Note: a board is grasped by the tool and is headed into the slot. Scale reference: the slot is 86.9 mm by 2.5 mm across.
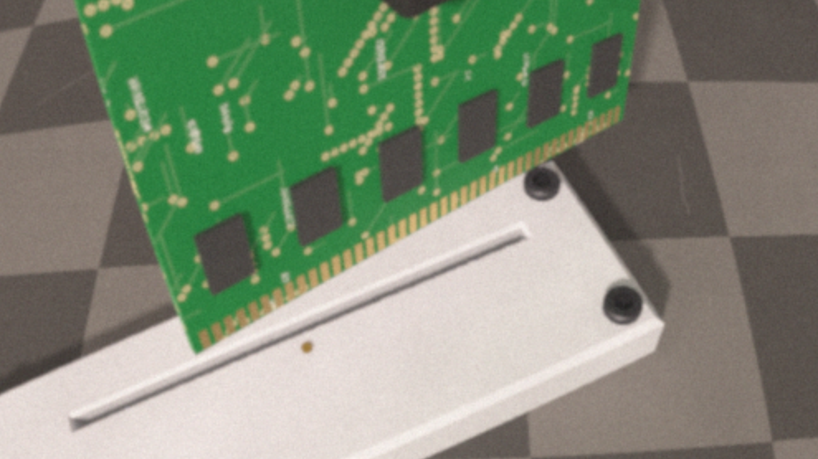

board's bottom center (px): (435, 217)
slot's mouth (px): (297, 325)
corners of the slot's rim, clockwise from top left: (77, 413), (515, 227), (521, 237), (80, 425)
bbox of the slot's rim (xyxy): [77, 227, 521, 425]
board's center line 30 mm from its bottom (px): (432, 52)
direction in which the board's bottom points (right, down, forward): [0.03, 0.65, 0.76]
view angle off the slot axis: 31°
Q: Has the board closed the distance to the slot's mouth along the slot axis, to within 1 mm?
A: no
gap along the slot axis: 16.7 mm
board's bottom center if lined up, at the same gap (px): (275, 274)
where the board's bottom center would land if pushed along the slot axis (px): (441, 273)
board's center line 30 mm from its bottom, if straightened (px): (419, 81)
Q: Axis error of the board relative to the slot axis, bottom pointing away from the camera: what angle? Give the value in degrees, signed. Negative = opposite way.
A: -10
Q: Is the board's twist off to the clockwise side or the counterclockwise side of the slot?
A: counterclockwise
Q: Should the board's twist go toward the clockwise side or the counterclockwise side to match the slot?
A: clockwise
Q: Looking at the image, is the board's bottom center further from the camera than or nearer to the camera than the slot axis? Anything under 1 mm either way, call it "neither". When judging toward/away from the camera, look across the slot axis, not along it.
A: further
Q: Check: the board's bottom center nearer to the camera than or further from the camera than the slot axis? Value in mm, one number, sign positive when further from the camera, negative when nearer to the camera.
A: 2.7
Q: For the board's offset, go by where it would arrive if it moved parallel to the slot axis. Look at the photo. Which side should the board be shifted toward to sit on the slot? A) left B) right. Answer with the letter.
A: A
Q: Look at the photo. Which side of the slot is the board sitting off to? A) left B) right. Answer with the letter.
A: B
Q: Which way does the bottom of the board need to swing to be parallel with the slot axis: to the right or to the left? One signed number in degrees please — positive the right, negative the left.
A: 6
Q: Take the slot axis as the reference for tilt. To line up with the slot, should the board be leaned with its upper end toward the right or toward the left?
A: Its upper end should be leaned toward the left.
